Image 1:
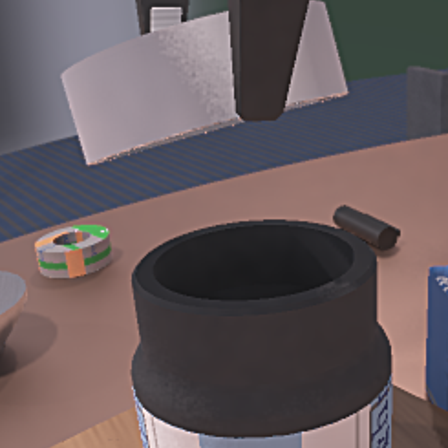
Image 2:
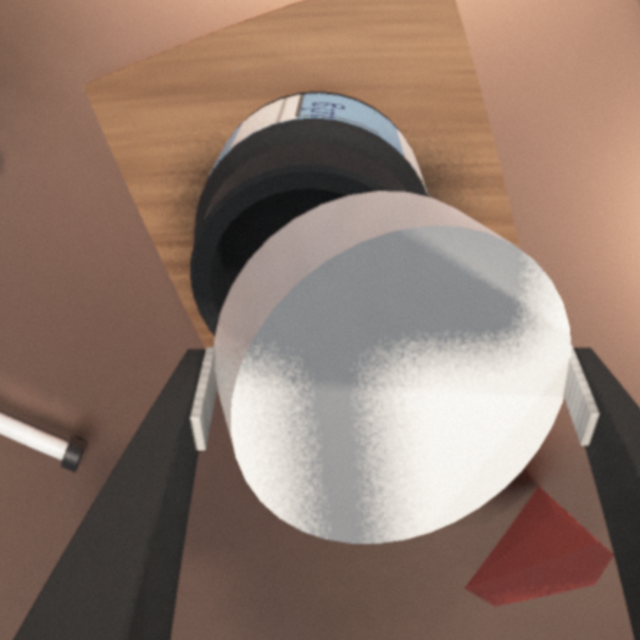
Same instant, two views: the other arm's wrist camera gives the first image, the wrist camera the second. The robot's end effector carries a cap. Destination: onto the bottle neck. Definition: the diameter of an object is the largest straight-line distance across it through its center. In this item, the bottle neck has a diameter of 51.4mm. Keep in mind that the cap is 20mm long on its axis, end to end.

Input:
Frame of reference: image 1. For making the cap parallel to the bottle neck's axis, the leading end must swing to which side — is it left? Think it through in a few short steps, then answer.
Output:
Leading end at [217, 126]
10 mm back along its center line: [204, 81]
If it were straight, that would be at [213, 80]
The difference has a component of 9.1 px left
At about 4.92 px/mm, that's 9.1 / 4.92 = 1.8 mm
Its tail end leans asin(1.8 / 10) = 10° that way, so its leading end points right
Answer: yes
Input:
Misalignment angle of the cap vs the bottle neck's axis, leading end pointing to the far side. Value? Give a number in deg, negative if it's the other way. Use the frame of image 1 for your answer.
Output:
-14
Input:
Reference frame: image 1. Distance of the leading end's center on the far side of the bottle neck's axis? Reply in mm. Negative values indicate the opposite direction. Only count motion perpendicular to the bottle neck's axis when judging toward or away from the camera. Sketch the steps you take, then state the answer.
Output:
Image 1: leading end at [217, 126], bottle neck at [253, 258]
Image 2: leading end at [373, 346], bottle neck at [310, 283]
Let g be the gap along the axis, d the offset away from image 1's camera, and s the offset to the right in image 1
s ≈ -5.3 mm
In image 1 it looks 28.6 mm out along the axis: 0.93 g + 0.37 d + 0.01 s = 28.6
In image 2 it looks 11.8 mm across the axis (right is positive): 0.97 d - 0.23 s = 11.8
Solving: g = 26.5 mm, d = 10.9 mm
Answer: 10.9
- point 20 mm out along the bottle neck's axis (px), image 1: [246, 167]
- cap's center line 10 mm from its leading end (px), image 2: [393, 373]
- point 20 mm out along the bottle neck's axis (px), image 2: [306, 334]
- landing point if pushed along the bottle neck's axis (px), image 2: [367, 276]
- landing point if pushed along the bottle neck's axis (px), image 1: [227, 243]
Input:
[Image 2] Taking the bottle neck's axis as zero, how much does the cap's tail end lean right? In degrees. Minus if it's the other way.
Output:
16
